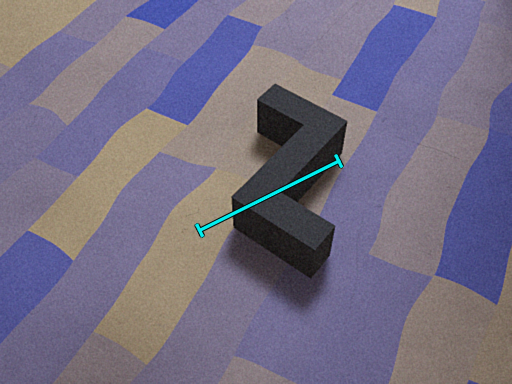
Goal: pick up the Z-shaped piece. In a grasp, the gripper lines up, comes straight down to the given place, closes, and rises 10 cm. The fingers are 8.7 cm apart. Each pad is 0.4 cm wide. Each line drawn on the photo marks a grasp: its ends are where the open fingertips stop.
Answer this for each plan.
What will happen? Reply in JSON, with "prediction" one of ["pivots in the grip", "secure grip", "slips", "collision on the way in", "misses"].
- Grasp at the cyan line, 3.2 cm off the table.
{"prediction": "misses"}
